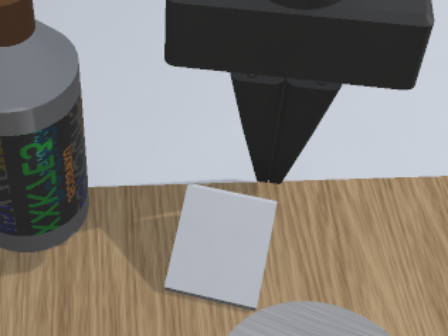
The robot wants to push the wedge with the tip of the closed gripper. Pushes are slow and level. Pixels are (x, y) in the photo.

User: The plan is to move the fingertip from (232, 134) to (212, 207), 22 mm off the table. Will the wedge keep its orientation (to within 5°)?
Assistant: No.
